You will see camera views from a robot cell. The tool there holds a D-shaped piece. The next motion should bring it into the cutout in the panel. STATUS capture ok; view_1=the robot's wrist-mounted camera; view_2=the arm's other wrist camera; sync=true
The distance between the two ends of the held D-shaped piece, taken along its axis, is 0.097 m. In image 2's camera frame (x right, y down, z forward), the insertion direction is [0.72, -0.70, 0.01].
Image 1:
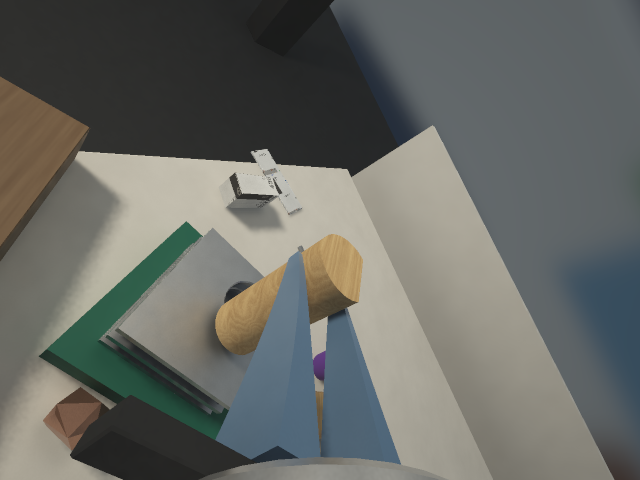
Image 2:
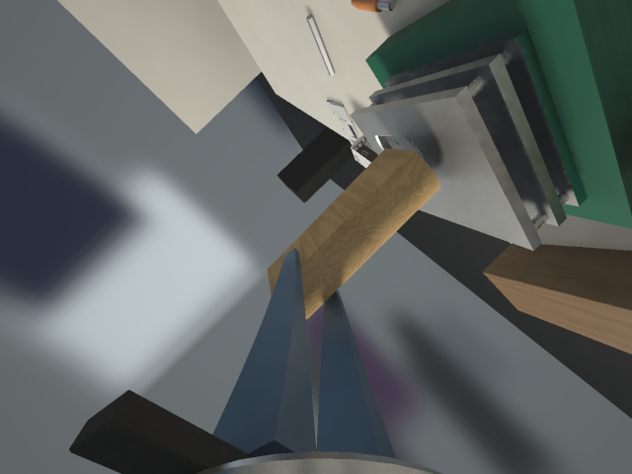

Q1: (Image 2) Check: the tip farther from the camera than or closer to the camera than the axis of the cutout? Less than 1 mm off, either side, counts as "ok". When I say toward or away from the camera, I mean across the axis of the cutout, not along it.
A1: Closer
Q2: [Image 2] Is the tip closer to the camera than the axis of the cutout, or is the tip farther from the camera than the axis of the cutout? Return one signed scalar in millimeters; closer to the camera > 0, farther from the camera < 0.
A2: +18.3
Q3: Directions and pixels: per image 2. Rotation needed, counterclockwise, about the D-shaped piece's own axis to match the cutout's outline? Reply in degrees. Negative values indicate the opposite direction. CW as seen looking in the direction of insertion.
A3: -3.1
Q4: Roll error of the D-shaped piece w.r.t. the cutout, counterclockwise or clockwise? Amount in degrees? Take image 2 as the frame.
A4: Counterclockwise, 3.1 degrees
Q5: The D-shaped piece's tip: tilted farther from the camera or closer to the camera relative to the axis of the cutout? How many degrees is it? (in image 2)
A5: Closer, 5.1 degrees
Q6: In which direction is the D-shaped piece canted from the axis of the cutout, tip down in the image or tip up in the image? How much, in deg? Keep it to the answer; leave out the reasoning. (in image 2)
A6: Up, 1.3 degrees
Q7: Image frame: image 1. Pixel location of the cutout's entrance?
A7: (248, 306)
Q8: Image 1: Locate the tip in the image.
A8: (241, 326)
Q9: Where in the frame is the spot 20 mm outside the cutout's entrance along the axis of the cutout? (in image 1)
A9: (264, 299)
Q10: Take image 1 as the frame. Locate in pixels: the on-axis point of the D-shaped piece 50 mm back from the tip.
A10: (288, 299)
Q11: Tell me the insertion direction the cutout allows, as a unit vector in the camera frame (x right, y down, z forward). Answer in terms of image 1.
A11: [-0.73, 0.39, 0.57]
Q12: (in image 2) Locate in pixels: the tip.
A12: (410, 164)
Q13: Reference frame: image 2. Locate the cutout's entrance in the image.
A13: (399, 151)
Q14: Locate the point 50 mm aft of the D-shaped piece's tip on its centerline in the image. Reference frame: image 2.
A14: (343, 232)
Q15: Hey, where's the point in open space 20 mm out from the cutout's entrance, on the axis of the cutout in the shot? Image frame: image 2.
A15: (375, 175)
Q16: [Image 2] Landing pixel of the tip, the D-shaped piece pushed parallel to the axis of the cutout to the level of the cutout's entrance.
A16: (421, 154)
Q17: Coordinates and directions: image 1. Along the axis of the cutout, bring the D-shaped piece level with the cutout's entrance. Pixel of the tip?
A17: (234, 328)
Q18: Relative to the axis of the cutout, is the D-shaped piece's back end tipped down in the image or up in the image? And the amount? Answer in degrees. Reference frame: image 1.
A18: Up, 5.0 degrees
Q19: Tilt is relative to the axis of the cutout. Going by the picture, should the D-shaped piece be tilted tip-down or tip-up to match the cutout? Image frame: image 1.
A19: tip-up
